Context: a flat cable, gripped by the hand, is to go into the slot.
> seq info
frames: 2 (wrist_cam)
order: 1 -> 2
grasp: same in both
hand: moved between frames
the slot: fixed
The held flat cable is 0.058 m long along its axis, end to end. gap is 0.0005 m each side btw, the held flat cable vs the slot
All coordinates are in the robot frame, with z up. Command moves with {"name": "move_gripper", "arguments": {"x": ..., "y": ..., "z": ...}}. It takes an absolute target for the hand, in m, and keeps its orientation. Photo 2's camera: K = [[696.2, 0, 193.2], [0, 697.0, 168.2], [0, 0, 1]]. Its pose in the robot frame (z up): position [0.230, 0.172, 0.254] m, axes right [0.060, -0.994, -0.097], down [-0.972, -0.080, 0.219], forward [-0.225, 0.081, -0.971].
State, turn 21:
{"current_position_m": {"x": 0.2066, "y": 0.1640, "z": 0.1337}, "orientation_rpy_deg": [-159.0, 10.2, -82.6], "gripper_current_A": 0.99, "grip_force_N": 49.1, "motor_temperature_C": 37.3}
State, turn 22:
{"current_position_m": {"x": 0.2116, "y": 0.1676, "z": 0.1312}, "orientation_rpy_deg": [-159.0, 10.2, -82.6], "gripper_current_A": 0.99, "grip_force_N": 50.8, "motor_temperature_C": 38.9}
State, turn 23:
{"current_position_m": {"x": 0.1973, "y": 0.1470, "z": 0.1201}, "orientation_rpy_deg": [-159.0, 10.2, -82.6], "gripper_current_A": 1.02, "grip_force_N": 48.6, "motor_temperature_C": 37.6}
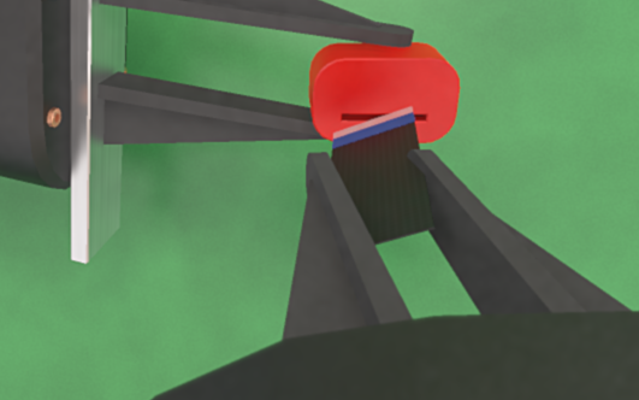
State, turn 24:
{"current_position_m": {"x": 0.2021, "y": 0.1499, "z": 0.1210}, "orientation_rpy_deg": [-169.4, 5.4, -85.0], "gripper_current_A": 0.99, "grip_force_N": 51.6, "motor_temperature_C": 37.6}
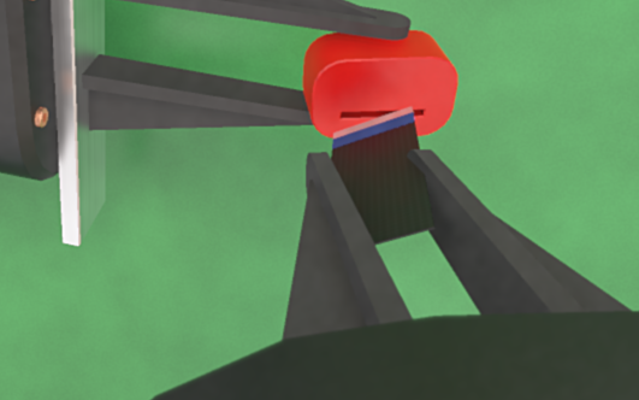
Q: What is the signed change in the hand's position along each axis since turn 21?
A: {"x": -0.0045, "y": -0.0141, "z": -0.0127}
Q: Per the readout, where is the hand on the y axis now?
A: 0.1499 m
